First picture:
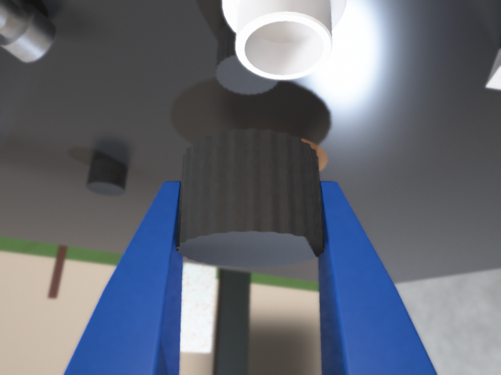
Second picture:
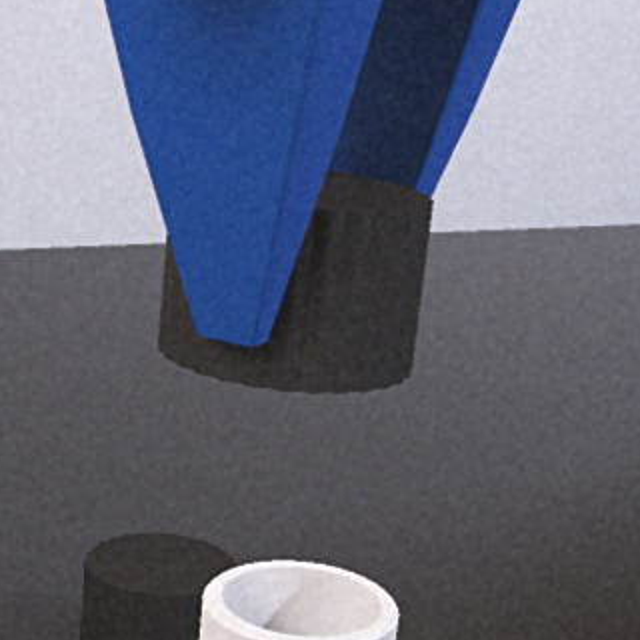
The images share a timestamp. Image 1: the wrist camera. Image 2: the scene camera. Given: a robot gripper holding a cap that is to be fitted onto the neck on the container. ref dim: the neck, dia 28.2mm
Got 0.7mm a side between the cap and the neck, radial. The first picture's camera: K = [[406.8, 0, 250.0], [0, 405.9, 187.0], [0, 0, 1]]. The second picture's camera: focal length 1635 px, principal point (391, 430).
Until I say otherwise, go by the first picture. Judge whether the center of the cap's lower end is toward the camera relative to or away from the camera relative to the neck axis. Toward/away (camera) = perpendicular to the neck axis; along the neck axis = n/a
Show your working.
The first picture: leading end at (250, 163), neck at (283, 50)
The second picture: leading end at (285, 356), neck at (301, 600)
Let g be the gap along the axis, d the offset away from the first picture's camera, and s the offset to the right in the first picture
s ≈ -8.3 mm
In the first picture it looks 26.7 mm out along the axis: 0.76 g + 0.65 d + 0.03 s = 26.7
In the second picture it looks -5.7 mm across the axis (right is positive): 0.93 d + 0.36 s = -5.7
Solving: g = 38.0 mm, d = -2.9 mm
So: Toward

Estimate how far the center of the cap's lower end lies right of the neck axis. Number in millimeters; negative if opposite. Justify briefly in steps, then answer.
Leading end at (250, 163), neck at (283, 50)
Gap along the axis ≈ 38.0 mm
Pushed straight on, it lands at (254, 43)
Its miss has a component of 28.9 px left
Scale that way ≈ 3.46 px/mm
Offset = 28.9 / 3.46 = 8.4 mm
So: -8.4

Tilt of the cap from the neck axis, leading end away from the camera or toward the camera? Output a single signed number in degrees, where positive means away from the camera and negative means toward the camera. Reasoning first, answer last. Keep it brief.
Leading end at (250, 163)
20 mm back along its center line: (250, 240)
If it were straight, that would be at (247, 240)
The difference has a component of 0.3 px toward the camera
At about 1.11 px/mm, that's 0.3 / 1.11 = 0.3 mm
Its back end leans asin(0.3 / 20) = 1° that way, so its leading end points away from the camera
So: 1
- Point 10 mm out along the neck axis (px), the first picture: (283, 78)
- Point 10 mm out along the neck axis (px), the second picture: (308, 536)
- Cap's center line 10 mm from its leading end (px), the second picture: (293, 282)
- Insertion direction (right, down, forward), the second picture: [-0.12, 0.94, 0.32]
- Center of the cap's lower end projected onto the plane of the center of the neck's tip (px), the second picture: (258, 616)
